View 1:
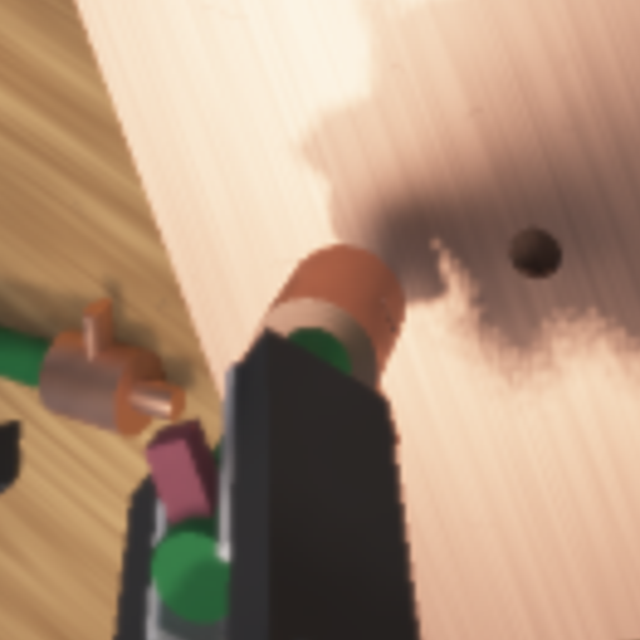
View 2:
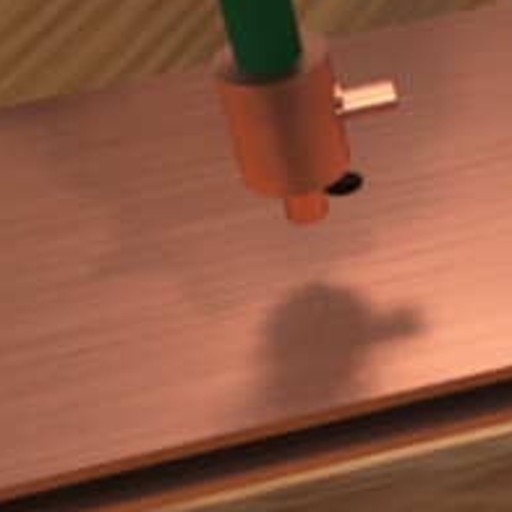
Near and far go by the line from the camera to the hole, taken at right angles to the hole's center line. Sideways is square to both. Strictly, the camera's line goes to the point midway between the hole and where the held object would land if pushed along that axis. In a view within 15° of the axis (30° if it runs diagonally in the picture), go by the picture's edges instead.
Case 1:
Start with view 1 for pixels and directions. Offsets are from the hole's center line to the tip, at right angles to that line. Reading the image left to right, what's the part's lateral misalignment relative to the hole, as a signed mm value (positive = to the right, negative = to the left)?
-19 mm

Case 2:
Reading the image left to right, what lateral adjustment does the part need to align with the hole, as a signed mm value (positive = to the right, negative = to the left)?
+19 mm

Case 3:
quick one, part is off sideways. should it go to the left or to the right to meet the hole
to the right

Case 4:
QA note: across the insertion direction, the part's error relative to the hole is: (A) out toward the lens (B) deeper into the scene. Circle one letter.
B

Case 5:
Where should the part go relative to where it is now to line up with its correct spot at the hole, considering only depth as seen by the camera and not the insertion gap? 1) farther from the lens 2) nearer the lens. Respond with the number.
2
